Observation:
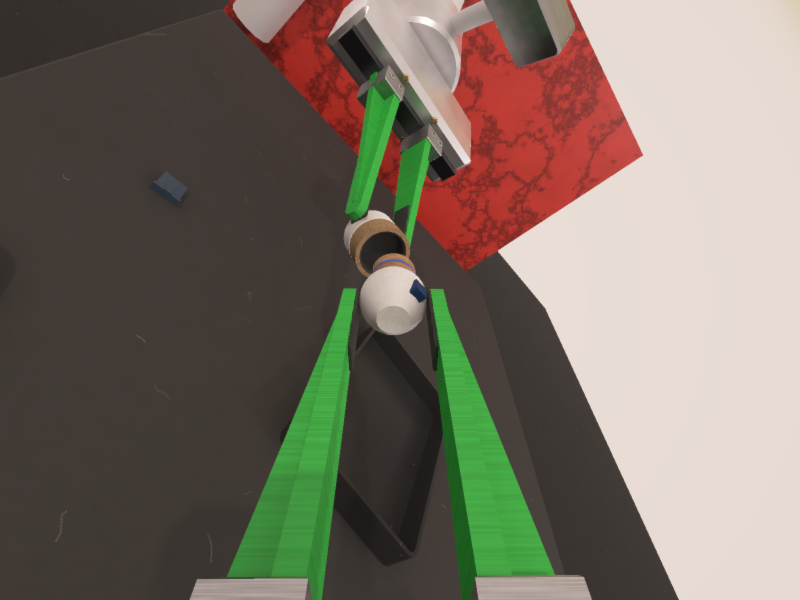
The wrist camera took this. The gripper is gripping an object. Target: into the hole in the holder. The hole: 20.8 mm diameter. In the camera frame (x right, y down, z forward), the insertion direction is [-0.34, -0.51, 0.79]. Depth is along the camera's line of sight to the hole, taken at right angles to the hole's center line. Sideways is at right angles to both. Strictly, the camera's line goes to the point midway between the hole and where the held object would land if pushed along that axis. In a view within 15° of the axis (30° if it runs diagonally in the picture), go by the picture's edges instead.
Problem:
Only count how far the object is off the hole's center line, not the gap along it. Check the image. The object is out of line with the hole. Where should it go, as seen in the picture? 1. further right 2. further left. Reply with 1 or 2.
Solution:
1
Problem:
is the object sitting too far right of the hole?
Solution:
no
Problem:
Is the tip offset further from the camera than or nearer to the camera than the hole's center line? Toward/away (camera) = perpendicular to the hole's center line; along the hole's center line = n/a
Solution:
nearer
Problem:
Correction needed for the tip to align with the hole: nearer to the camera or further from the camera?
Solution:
further
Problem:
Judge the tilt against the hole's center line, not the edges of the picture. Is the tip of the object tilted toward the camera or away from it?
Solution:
away
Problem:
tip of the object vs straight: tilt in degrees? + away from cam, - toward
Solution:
+10.9°
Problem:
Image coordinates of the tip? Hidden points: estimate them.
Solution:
(393, 272)
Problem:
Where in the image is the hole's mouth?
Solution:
(383, 254)
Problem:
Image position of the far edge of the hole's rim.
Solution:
(394, 269)
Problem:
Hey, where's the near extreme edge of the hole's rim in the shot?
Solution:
(371, 238)
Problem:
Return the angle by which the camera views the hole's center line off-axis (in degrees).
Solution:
31.4°
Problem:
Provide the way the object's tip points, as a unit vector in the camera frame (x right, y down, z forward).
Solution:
[-0.01, -0.53, 0.85]
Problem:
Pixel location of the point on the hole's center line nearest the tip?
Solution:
(399, 275)
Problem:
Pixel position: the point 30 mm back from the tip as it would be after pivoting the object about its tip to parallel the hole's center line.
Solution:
(420, 310)
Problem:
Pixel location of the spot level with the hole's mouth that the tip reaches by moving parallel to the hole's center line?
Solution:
(378, 250)
